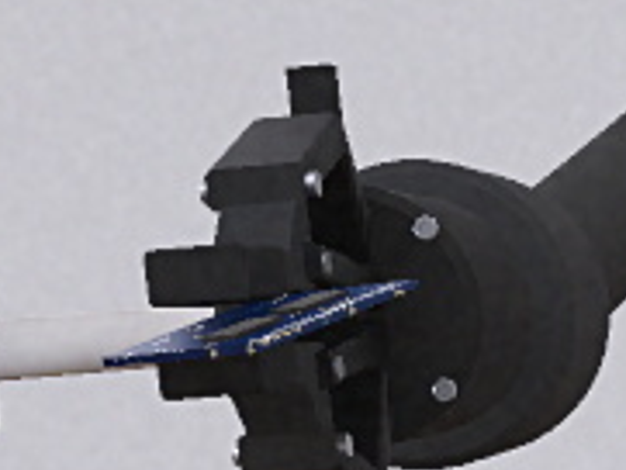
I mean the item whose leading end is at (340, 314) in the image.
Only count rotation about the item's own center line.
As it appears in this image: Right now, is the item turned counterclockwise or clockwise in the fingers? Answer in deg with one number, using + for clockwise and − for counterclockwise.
-15

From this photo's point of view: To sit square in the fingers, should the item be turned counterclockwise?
no

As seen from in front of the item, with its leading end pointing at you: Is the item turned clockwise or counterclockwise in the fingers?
counterclockwise
